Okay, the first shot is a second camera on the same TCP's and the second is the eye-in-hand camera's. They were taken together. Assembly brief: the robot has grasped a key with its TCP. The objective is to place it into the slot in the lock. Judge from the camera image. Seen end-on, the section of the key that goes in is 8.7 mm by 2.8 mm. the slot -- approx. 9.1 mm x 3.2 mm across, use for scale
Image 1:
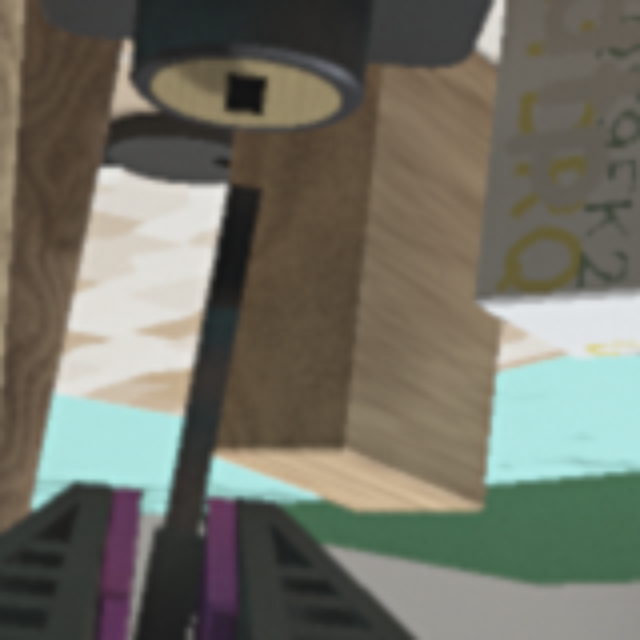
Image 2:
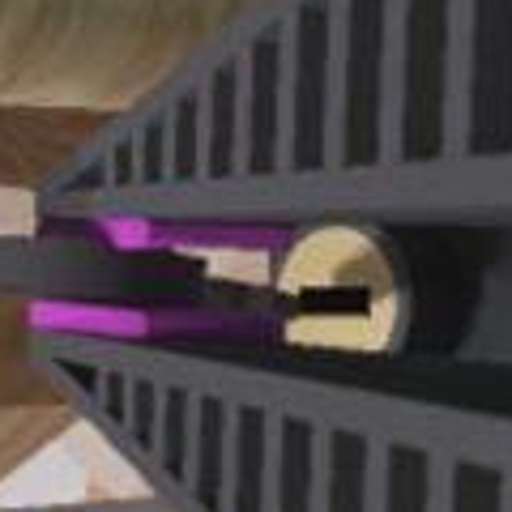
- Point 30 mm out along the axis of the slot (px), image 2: [124, 300]
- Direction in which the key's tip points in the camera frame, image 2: [0.59, 0.06, 0.81]
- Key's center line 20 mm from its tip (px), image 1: [199, 432]
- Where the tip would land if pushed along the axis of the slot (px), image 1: [253, 92]
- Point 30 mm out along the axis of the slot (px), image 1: [206, 479]
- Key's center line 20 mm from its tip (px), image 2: [186, 291]
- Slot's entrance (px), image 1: [245, 94]
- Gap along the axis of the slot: 7.9 mm
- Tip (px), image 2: [288, 307]
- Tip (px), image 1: [243, 194]

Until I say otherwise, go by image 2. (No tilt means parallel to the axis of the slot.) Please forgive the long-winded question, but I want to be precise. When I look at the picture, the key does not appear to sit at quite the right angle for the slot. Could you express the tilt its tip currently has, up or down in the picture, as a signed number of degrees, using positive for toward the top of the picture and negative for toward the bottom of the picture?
-4°

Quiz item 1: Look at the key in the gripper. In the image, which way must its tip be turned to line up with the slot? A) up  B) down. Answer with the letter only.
A
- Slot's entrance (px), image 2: [334, 301]
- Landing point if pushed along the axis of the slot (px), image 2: [339, 308]

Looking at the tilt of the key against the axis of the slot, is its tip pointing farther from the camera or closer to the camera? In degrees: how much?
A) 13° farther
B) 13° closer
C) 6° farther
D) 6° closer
A

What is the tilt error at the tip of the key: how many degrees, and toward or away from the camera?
13° away from the camera
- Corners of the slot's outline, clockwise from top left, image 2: [299, 285], [372, 286], [371, 319], [298, 316]

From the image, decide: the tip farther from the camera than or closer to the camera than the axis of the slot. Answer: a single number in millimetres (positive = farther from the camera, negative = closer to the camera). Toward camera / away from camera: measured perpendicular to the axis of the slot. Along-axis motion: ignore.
-0.6

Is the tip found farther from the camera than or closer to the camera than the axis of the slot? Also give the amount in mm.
0.6 mm closer
